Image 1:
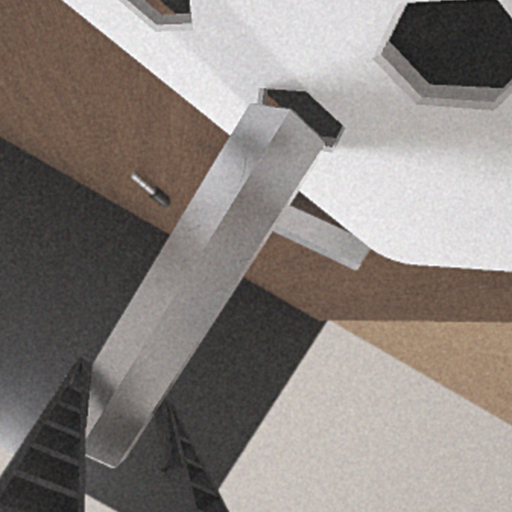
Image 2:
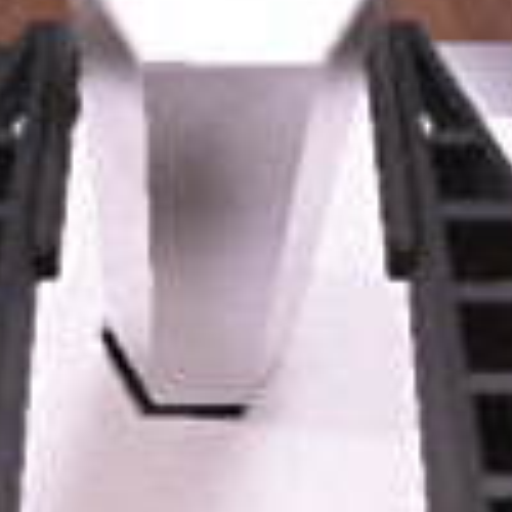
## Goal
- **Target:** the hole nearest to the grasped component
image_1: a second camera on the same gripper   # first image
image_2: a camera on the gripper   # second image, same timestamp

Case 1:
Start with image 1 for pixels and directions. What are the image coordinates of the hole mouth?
(297, 121)
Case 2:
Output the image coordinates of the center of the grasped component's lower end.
(285, 132)
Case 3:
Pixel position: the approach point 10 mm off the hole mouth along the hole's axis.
(278, 155)
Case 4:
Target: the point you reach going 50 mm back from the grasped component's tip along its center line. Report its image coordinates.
(189, 286)
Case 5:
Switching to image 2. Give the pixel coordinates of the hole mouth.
(192, 334)
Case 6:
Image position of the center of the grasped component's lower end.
(203, 327)
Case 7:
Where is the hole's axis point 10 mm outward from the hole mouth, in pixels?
(191, 316)
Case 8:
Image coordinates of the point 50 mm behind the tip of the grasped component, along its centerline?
(212, 203)
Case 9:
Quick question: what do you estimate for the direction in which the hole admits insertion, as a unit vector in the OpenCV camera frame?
[0.00, 0.42, 0.91]
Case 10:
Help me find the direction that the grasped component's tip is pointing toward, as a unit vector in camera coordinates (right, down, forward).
[-0.03, 0.44, 0.90]
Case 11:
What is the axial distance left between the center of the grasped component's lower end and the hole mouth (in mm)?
4.2 mm
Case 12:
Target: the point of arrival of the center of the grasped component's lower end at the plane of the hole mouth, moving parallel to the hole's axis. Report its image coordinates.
(203, 335)
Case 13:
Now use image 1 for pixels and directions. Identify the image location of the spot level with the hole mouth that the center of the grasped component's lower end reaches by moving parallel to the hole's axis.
(293, 118)
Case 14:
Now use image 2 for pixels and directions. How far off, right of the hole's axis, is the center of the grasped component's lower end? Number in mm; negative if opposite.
+1.5
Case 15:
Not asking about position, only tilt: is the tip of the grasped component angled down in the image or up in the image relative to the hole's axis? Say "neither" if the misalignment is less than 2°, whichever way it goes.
neither
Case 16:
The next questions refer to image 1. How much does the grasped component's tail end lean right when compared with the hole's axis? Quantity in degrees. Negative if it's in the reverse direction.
-2
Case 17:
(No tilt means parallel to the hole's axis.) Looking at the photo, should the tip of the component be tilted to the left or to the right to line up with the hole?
To the left.
